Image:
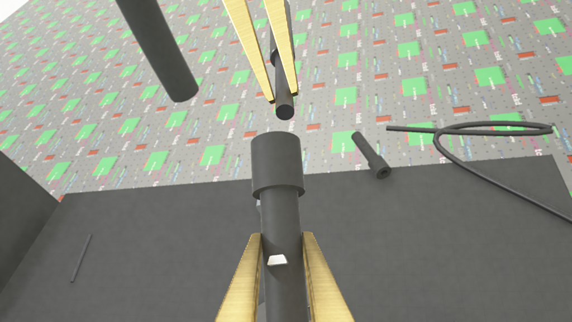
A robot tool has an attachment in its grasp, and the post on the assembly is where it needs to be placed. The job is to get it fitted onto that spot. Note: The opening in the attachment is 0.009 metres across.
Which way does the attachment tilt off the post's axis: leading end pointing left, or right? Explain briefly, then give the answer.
Leading end at (275, 142)
50 mm back along its center line: (284, 273)
If it were straight, that would be at (276, 244)
The difference has a component of 6.4 px right
At about 3.16 px/mm, that's 6.4 / 3.16 = 2.0 mm
Its back end leans asin(2.0 / 50) = 2° that way, so its leading end points left
Final answer: left
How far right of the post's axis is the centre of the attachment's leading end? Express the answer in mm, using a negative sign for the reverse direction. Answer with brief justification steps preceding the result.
Leading end at (275, 142), post at (285, 112)
Gap along the axis ≈ 21.5 mm
Pushed straight on, it lands at (275, 113)
Its miss has a component of 9.9 px left
Scale that way ≈ 2.29 px/mm
Offset = 9.9 / 2.29 = 4.3 mm
Final answer: -4.3
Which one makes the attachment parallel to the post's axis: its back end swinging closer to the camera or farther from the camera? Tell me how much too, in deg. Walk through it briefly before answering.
If it were straight, the attachment would be seen about 37° from end-on
It's seen about 64° from end-on
Its back end leans 64 - 37 = 27° farther from the camera, so its leading end points closer to the camera
Final answer: closer, 27°
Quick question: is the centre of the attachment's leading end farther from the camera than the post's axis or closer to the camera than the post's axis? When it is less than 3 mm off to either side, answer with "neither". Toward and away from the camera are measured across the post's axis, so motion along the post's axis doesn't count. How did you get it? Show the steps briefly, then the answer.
Leading end at (275, 142), post at (285, 112)
Gap along the axis ≈ 21.5 mm
Pushed straight on, it lands at (275, 113)
Its miss has a component of 0.3 px farther from the camera
Scale that way ≈ 1.96 px/mm
Offset = 0.3 / 1.96 = 0.2 mm
Final answer: neither
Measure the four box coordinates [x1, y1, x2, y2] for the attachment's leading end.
[250, 130, 300, 152]
